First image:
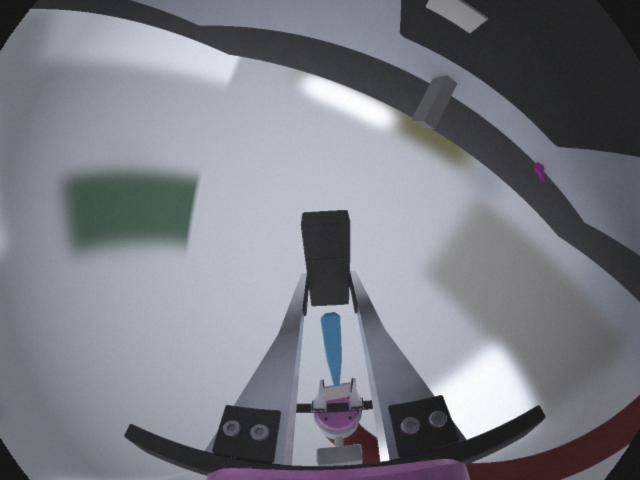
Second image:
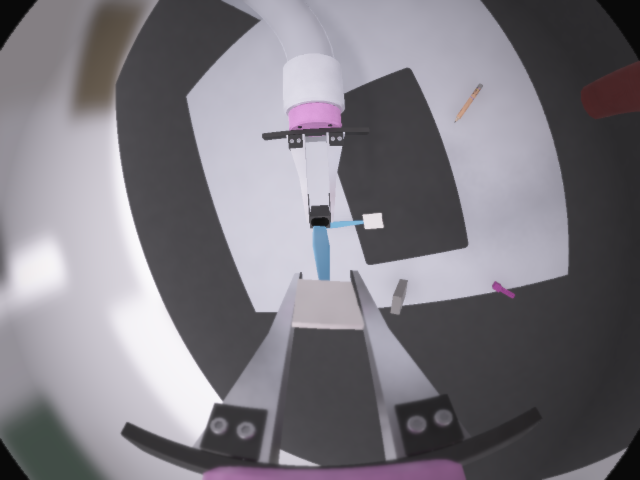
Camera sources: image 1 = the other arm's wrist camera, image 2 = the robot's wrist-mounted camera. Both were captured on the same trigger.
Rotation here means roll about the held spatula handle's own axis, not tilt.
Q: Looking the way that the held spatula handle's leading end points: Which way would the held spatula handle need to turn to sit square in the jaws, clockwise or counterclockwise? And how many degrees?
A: 7° counterclockwise

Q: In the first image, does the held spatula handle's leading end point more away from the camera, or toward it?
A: Toward
